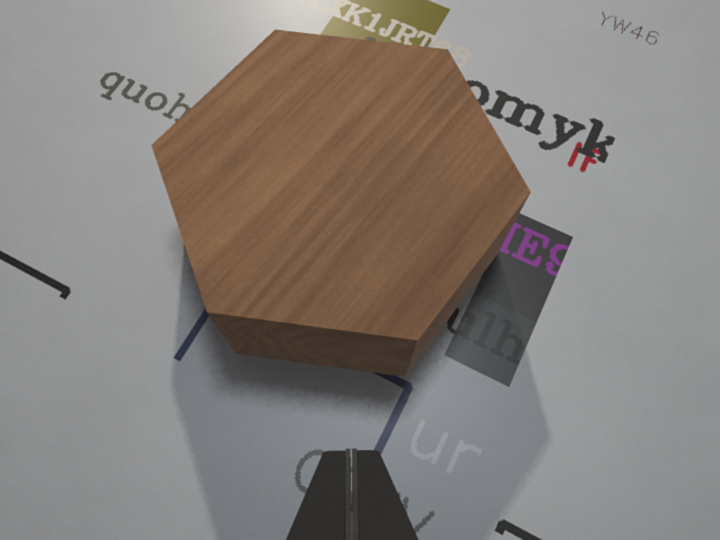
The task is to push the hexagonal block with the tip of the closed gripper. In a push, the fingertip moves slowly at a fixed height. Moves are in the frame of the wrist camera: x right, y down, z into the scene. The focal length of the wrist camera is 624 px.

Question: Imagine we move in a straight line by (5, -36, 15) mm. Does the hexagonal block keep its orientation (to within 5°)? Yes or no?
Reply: No

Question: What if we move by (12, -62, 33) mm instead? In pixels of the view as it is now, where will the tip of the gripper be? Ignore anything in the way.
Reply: (403, 164)
